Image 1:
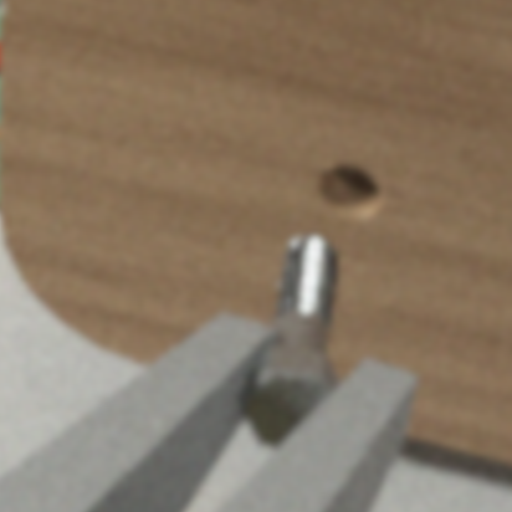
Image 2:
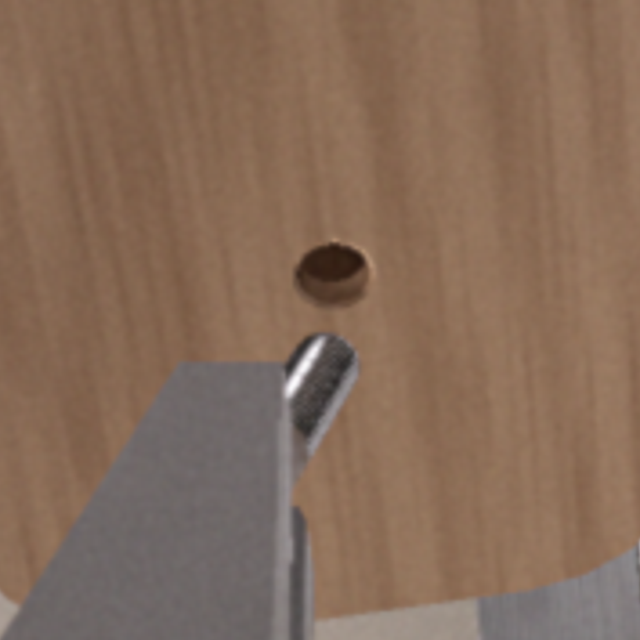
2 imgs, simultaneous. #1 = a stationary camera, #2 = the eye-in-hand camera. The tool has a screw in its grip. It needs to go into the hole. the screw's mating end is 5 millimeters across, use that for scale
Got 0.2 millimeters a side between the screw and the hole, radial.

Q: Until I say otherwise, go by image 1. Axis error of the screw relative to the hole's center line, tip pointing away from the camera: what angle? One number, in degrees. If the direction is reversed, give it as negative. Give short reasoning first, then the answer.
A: Tip at [311, 259]
20 mm back along its center line: [296, 369]
If it were straight, that would be at [241, 406]
The difference has a component of 48.6 px towards the camera
At about 8.18 px/mm, that's 48.6 / 8.18 = 5.9 mm
Its back end leans asin(5.9 / 20) = 17° that way, so its tip points away from the camera
Answer: 17
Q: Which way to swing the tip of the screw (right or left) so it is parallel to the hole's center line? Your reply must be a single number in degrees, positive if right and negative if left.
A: 8
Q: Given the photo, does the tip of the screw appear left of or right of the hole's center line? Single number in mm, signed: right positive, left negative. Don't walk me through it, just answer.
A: -0.4
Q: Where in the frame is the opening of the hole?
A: [349, 191]
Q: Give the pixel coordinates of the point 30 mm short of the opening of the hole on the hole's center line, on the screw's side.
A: [245, 408]
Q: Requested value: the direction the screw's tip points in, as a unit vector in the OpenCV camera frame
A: [0.16, -0.49, 0.86]
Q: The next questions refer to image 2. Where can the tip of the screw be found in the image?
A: [326, 362]
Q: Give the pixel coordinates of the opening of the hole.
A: [333, 275]
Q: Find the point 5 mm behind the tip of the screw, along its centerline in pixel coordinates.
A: [308, 392]
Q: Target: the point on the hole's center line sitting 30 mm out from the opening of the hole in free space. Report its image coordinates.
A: [345, 538]
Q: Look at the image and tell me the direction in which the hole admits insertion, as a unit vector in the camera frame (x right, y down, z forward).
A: [-0.19, -0.46, 0.87]
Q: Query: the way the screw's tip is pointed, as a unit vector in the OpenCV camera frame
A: [0.06, -0.27, 0.96]
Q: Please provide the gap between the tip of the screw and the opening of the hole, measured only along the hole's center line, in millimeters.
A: 10.7
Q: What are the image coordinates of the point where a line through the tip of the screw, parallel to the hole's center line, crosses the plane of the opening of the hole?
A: [323, 279]
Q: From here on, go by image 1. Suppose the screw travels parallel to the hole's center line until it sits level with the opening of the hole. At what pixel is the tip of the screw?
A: [347, 184]
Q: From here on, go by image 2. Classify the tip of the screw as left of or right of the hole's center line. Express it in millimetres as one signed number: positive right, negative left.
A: -0.7
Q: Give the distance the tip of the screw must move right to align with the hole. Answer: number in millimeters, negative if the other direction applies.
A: 0.7
